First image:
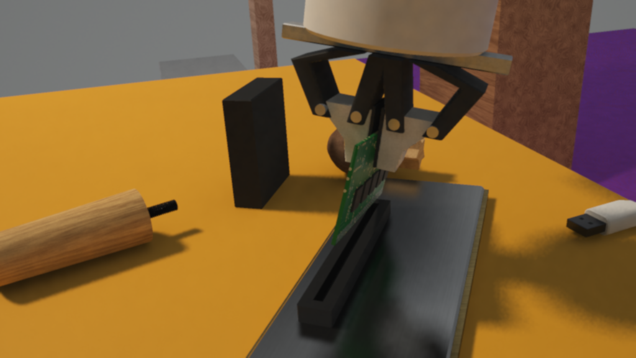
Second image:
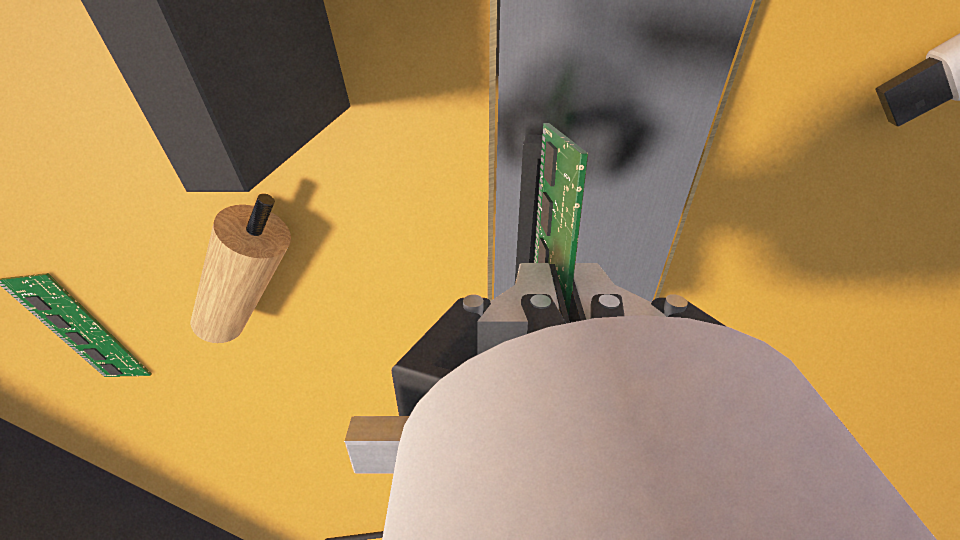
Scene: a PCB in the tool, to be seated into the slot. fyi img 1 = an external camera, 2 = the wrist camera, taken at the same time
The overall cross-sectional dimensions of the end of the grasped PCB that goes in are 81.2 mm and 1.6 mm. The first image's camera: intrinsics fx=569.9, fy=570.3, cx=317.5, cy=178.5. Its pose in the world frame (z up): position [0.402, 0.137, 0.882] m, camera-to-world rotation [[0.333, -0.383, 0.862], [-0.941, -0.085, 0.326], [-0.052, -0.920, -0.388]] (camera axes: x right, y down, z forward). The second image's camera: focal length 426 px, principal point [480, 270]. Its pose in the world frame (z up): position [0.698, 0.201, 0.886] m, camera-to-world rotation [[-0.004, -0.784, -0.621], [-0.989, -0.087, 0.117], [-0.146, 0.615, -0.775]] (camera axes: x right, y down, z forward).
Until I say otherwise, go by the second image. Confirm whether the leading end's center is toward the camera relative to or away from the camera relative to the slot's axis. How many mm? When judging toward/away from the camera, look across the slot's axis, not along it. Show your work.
The second image: leading end at [537, 251], slot at [533, 267]
The first image: leading end at [360, 215], slot at [350, 244]
Let g be the gap along the axis, d the offset away from the second image's camera, and s the offset to the right in the second image
s ≈ 0.8 mm
In the second image it looks -5.4 mm out along the axis: 0.61 g + 0.79 d = -5.4
In the first image it looks 12.4 mm out along the axis: 0.87 g - 0.47 d - 0.14 s = 12.4
Solving: g = 7.5 mm, d = -12.7 mm
Answer: toward, 12.7 mm
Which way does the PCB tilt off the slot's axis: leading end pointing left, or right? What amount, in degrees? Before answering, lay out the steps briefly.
Leading end at [537, 251]
10 mm back along its center line: [543, 265]
If it were straight, that would be at [535, 270]
The difference has a component of 7.0 px right
At about 3.25 px/mm, that's 7.0 / 3.25 = 2.2 mm
Its tail end leans asin(2.2 / 10) = 13° that way, so its leading end points left
Answer: left, 13 degrees
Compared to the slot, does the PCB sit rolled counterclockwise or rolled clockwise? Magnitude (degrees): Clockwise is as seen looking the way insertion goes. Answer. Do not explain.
0 degrees
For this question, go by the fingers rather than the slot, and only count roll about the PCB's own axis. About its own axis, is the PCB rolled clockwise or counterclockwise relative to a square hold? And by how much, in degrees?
0 degrees
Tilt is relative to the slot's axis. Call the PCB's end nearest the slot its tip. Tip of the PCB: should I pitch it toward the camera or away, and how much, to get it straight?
Toward, 11°
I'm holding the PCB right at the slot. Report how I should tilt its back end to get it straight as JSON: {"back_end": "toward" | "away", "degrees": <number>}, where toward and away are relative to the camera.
{"back_end": "away", "degrees": 11}
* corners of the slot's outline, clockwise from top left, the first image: [371, 202], [379, 203], [322, 301], [312, 300]
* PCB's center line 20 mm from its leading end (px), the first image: [370, 172]
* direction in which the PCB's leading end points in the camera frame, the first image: [-0.21, 0.93, 0.29]
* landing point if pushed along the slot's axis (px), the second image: [538, 238]
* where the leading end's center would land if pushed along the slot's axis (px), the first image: [360, 230]
